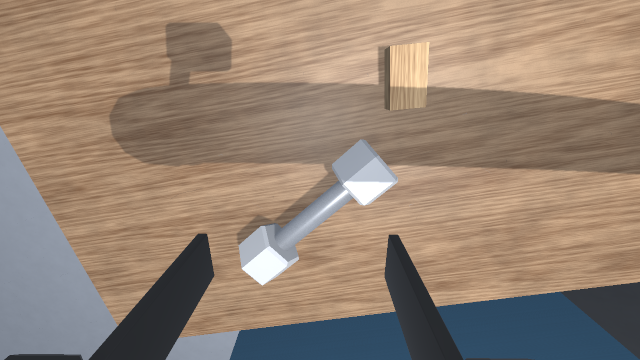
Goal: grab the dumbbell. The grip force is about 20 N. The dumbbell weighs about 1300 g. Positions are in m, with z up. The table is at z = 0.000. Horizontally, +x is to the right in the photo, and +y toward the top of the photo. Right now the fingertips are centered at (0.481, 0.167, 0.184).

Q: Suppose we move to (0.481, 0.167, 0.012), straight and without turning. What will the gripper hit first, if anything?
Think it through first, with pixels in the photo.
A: Path of the gripper's tip: (298, 255) to (313, 155)
Height above the table: 0.184 m to 0.012 m
After 0.132 m, a finger hits the dumbbell at (355, 177).
Answer: The dumbbell

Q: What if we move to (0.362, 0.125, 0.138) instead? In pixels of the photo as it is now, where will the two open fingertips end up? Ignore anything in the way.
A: (68, 263) and (180, 264)

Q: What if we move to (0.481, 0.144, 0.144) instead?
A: (244, 245) and (366, 245)

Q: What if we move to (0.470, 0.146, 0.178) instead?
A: (199, 283) and (355, 284)

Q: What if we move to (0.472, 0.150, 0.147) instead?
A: (225, 240) and (351, 240)

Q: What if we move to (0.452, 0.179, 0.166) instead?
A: (163, 208) and (318, 209)

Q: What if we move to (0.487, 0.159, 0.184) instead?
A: (226, 269) and (396, 270)

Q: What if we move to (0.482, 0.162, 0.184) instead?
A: (214, 264) and (386, 265)

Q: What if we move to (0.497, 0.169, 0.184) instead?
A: (247, 249) and (423, 250)
